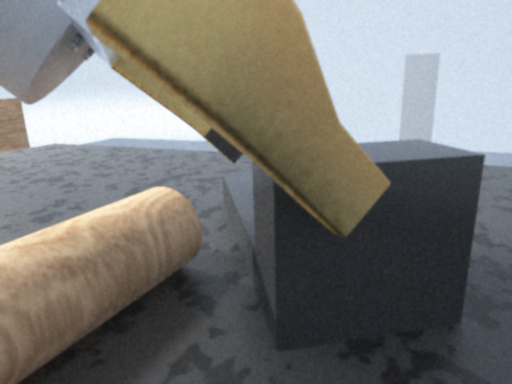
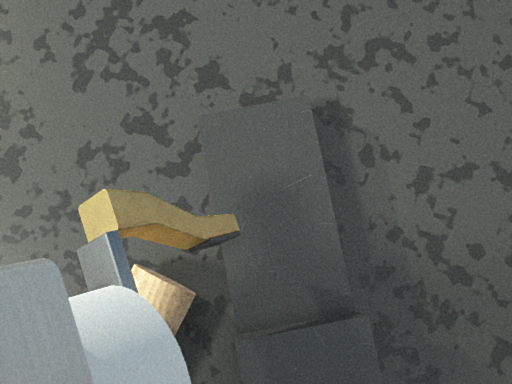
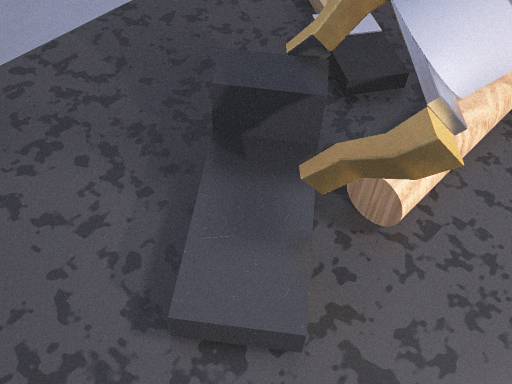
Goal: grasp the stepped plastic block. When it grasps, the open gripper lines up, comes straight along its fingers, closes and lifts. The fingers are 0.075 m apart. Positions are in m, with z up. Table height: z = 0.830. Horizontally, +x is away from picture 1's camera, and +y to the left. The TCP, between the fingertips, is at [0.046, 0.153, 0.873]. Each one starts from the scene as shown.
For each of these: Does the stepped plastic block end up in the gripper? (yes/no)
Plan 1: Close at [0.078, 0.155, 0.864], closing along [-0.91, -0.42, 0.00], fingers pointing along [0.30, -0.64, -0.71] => no
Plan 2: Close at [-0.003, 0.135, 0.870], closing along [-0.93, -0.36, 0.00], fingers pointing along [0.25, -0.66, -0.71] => no
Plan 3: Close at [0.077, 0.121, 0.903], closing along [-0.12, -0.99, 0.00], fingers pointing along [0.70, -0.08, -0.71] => no
